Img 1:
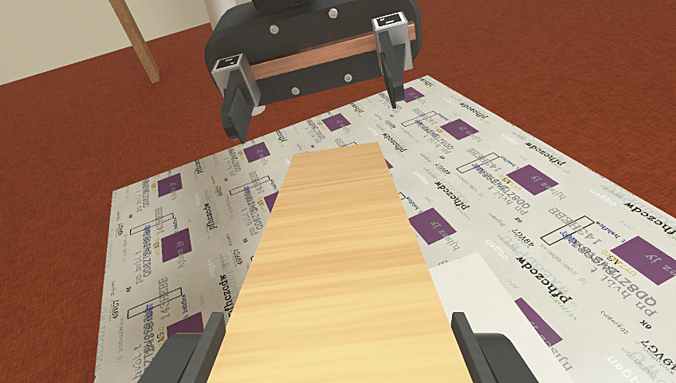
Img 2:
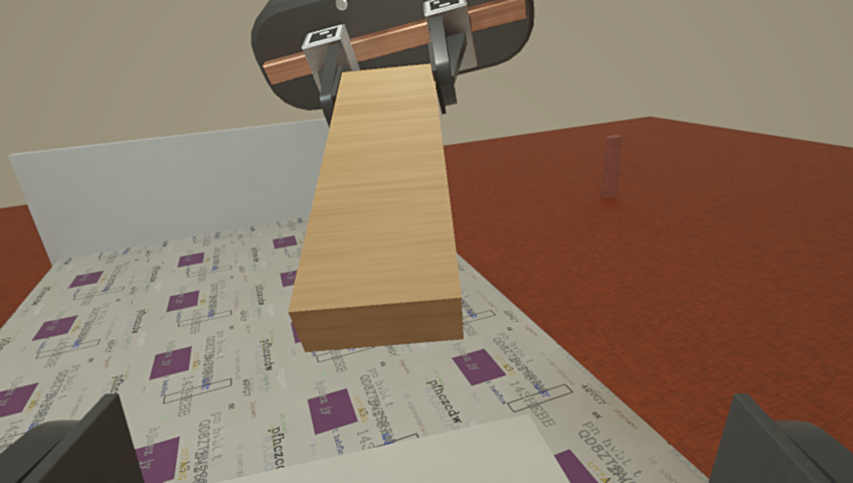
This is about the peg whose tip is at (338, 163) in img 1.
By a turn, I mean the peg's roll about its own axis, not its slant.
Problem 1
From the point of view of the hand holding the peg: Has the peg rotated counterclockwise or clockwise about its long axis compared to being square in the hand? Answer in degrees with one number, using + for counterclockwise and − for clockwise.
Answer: 9
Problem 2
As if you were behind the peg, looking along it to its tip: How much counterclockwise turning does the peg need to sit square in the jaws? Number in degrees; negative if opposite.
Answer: -9
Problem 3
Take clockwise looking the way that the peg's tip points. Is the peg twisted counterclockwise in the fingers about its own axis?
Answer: Yes
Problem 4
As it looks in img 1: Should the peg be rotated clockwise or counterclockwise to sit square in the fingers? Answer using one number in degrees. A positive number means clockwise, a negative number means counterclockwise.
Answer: 9
